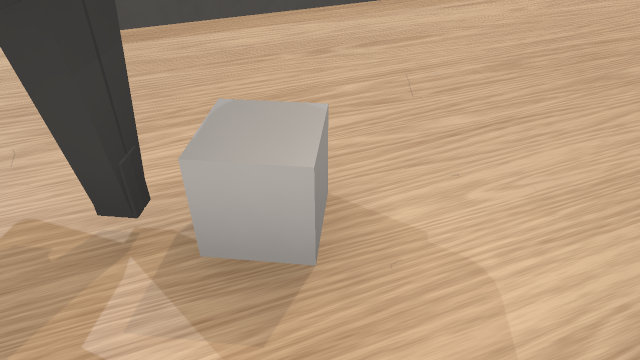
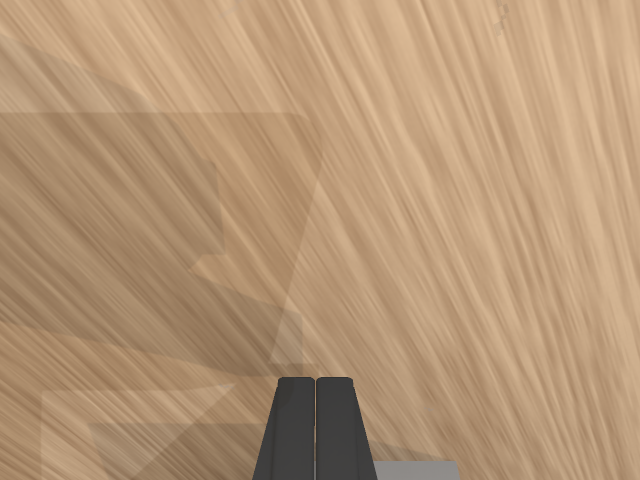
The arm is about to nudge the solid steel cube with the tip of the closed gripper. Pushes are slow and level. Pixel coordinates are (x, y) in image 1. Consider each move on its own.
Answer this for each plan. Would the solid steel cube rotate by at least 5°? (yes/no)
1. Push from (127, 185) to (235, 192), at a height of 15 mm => no
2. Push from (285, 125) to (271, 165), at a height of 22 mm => no
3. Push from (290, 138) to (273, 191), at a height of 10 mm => no
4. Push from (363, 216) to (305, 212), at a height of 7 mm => no
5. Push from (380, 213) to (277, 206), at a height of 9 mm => no
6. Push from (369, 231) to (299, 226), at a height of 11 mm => yes
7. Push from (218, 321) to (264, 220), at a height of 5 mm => no
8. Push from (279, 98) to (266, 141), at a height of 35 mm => no
